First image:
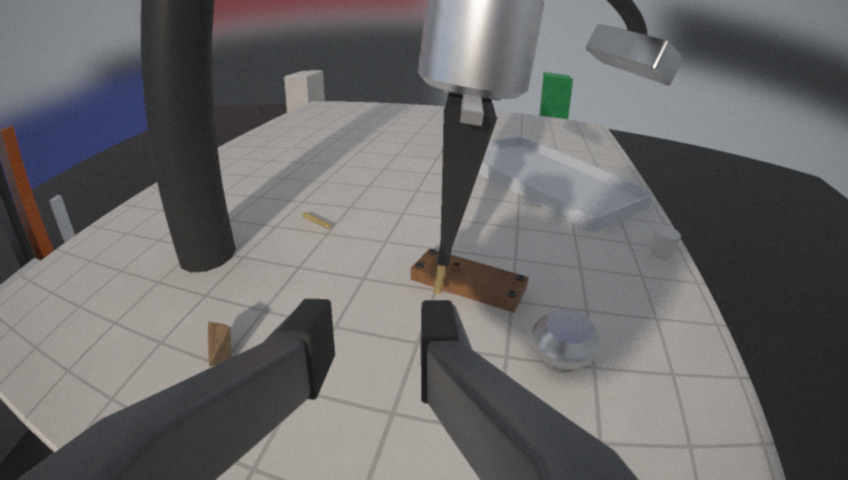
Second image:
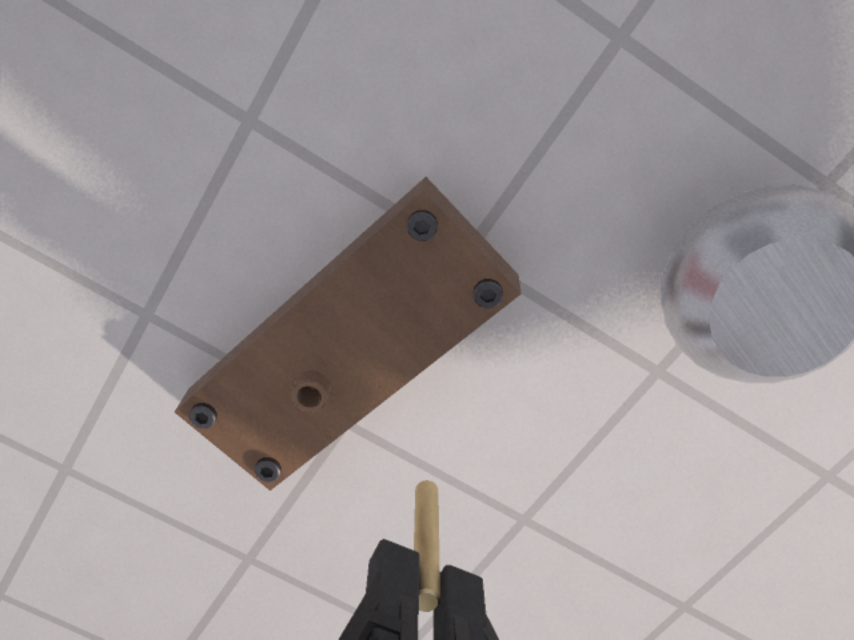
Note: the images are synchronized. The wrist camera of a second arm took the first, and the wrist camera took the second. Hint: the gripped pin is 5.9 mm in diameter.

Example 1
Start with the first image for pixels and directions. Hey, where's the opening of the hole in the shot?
(456, 264)
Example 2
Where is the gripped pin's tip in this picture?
(437, 292)
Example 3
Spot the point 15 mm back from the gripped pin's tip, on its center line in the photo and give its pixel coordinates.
(440, 275)
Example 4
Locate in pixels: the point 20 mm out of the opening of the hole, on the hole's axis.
(457, 242)
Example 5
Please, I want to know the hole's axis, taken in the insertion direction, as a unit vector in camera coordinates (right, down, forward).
[-0.02, 0.86, 0.51]
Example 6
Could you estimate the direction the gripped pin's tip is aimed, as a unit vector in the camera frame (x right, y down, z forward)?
[-0.12, 0.85, 0.52]
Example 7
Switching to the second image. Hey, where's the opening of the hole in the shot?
(309, 396)
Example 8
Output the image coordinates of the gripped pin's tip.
(426, 488)
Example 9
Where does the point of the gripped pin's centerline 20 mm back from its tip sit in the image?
(426, 537)
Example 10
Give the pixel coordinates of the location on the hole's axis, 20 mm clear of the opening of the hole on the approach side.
(292, 445)
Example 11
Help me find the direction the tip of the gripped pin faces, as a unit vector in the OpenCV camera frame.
[0.00, -0.34, 0.94]
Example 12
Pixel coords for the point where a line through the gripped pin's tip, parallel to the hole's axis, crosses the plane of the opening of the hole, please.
(426, 487)
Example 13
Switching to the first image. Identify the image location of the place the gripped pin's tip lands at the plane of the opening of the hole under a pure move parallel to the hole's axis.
(437, 292)
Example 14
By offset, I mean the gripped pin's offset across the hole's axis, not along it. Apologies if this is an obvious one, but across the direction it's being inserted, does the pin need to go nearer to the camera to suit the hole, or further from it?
further
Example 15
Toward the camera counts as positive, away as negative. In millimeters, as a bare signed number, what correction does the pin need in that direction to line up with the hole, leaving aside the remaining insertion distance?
-37.0
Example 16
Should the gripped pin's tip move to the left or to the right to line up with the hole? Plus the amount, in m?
0.0126 m right
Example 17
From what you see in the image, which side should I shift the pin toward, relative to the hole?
The right
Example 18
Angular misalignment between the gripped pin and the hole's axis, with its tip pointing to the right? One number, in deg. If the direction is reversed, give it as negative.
-6
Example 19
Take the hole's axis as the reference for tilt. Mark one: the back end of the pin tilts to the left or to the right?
right
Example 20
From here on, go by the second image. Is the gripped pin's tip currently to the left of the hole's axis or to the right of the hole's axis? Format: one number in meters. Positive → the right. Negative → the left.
0.0331
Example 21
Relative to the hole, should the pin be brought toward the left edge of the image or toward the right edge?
It should be brought toward the left edge.
